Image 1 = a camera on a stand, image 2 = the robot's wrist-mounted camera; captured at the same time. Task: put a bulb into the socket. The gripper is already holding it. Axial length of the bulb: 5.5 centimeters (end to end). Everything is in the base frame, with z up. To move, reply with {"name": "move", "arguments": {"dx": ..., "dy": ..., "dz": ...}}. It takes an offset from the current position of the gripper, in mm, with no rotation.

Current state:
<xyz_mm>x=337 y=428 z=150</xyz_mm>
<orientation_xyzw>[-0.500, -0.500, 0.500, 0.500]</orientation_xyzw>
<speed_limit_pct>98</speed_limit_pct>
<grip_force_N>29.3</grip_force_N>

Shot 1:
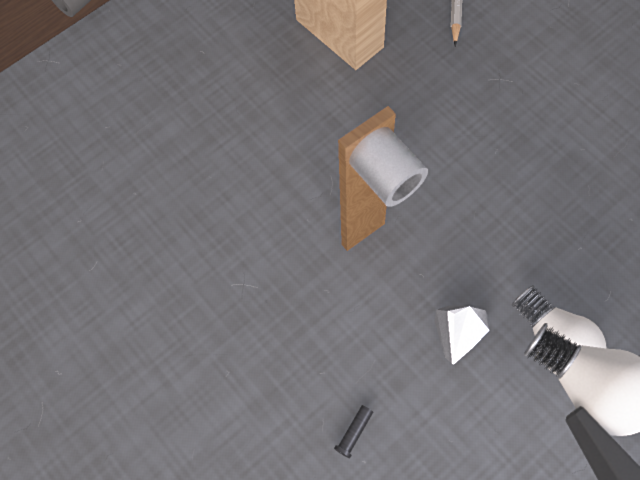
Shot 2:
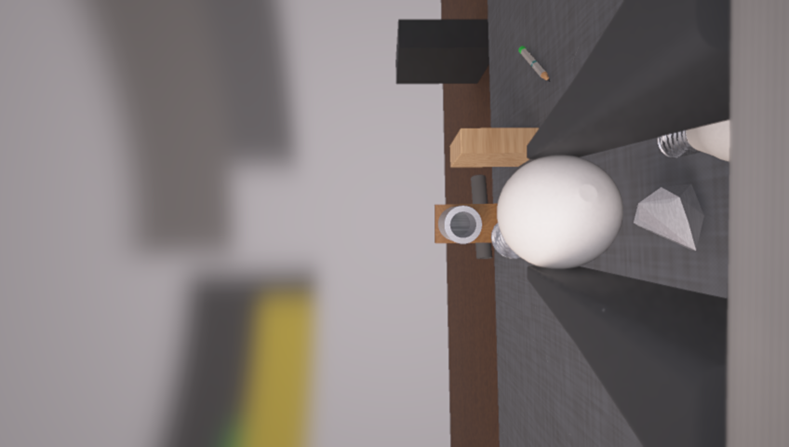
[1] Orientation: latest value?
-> [-0.500, -0.500, 0.500, 0.500]
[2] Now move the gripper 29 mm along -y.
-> {"name": "move", "arguments": {"dx": 0, "dy": -29, "dz": 0}}
